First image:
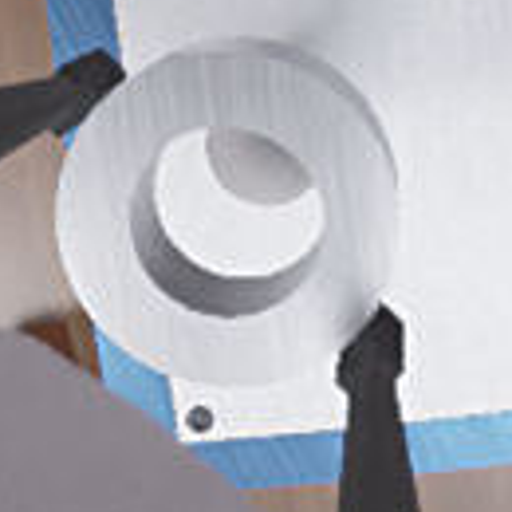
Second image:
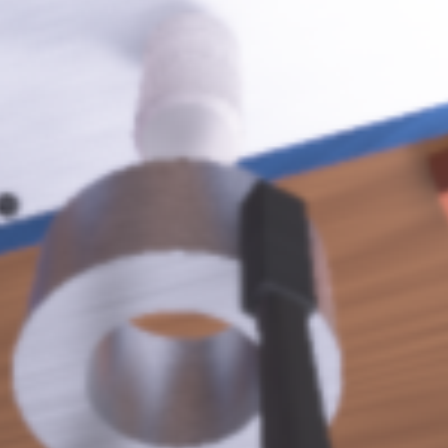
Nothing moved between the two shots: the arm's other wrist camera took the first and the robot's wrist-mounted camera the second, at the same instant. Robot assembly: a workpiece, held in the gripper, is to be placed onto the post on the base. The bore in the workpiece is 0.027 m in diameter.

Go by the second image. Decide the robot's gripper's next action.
It's lined up and straight, so push it straight on.
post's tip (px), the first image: (265, 148)
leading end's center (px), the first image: (242, 191)
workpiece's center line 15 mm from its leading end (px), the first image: (230, 213)
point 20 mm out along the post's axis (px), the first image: (253, 169)
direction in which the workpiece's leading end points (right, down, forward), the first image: [0.00, -0.13, 0.99]
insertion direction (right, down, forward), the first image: [0.00, -0.12, 0.99]
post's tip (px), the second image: (188, 142)
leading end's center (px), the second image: (182, 276)
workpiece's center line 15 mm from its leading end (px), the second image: (179, 348)
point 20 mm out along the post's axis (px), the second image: (185, 208)
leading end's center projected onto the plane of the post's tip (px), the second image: (189, 142)
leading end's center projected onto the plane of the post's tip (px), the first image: (265, 149)
